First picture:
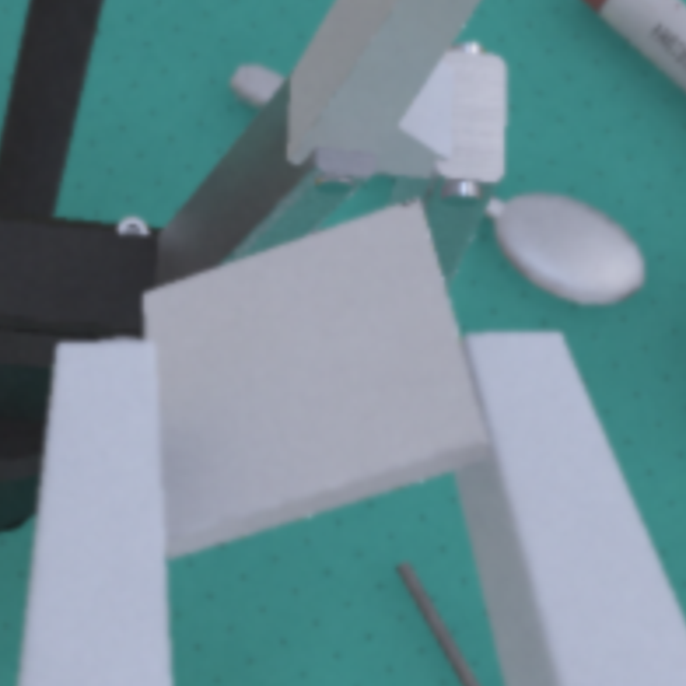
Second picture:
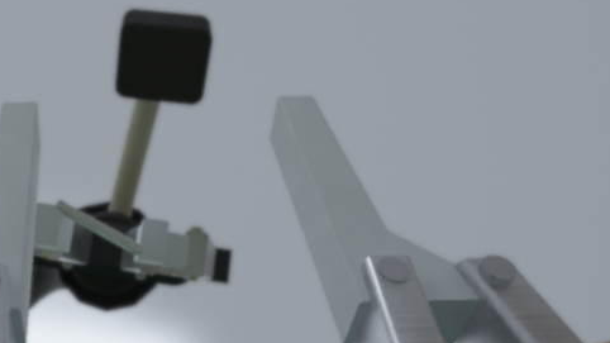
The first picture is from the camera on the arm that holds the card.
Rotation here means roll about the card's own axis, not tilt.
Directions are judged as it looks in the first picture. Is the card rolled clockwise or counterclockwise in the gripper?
Counterclockwise
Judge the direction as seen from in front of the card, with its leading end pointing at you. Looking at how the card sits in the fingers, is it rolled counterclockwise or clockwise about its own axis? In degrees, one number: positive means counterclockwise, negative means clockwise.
-21
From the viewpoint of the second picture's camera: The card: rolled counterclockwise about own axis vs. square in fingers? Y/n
No
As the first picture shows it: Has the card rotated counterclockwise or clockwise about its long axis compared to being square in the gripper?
Counterclockwise
